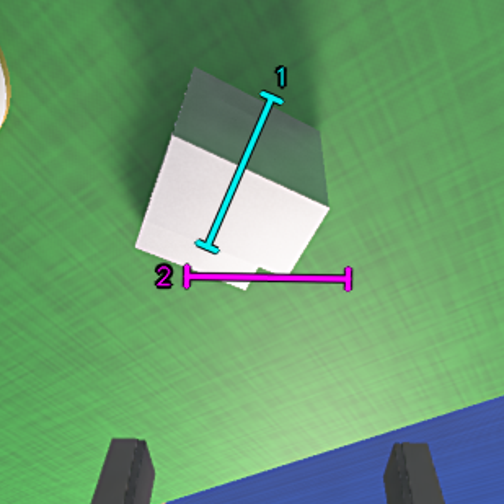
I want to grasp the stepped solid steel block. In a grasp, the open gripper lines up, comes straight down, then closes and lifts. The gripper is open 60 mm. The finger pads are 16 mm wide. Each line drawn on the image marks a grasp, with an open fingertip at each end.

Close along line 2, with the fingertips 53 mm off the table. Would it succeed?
No
